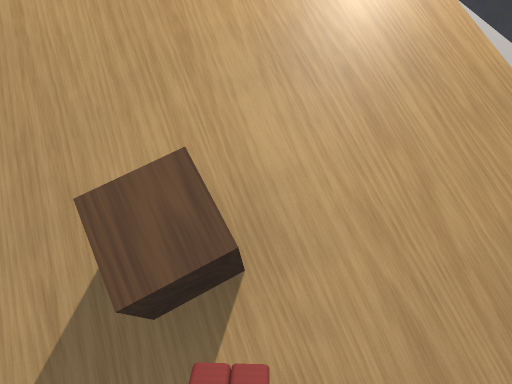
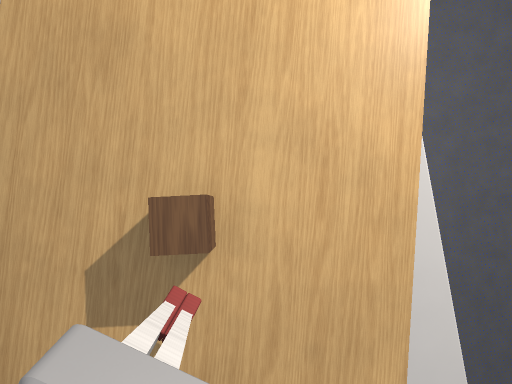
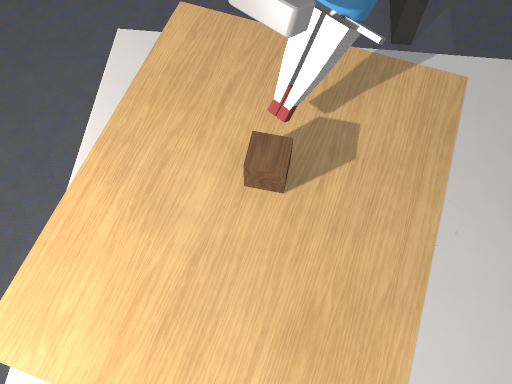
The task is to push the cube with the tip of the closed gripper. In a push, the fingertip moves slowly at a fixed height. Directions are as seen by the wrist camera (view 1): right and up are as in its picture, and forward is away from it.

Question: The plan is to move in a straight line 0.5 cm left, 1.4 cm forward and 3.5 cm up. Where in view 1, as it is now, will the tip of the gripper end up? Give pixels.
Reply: (218, 252)

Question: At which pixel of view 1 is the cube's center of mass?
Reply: (168, 238)

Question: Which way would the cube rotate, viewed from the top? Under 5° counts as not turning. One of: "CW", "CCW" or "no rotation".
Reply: CCW
